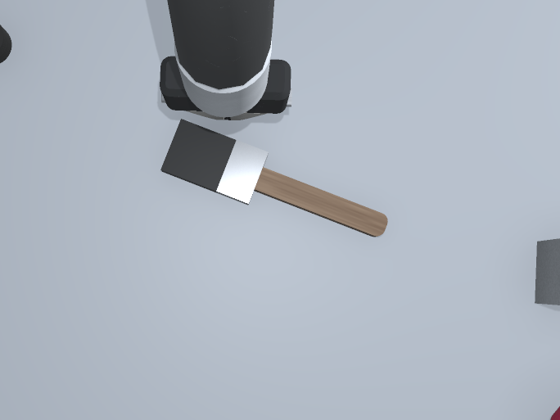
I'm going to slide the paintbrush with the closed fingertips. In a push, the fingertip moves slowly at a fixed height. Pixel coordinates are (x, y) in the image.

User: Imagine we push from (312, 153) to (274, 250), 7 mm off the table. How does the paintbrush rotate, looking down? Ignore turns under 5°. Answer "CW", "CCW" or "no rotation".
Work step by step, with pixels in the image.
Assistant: In the image, it goes mostly down.
The center of mass is at (258, 179).
The push's line passes right of the center of mass.
Pushing down, right of the center of mass, turns it clockwise.
Answer: CW
